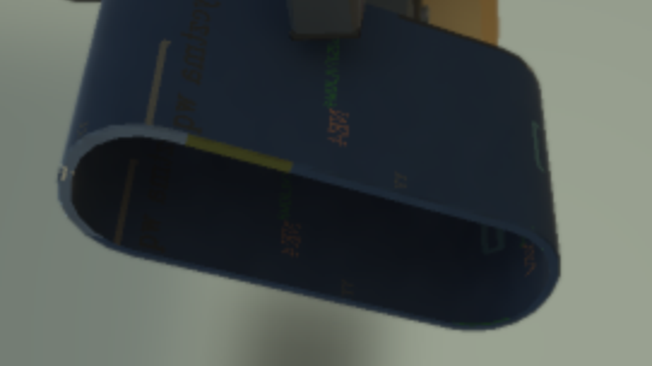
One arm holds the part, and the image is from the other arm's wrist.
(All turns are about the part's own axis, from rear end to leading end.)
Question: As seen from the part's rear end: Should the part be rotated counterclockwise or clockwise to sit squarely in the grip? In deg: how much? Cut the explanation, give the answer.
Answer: clockwise, 25°

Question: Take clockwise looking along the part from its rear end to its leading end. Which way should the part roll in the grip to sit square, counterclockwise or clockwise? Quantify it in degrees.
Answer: clockwise, 25°

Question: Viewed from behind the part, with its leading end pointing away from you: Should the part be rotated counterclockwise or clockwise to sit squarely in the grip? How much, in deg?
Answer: clockwise, 25°

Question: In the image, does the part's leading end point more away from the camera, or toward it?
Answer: toward

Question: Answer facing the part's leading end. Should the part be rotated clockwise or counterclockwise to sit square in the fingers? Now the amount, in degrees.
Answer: counterclockwise, 25°
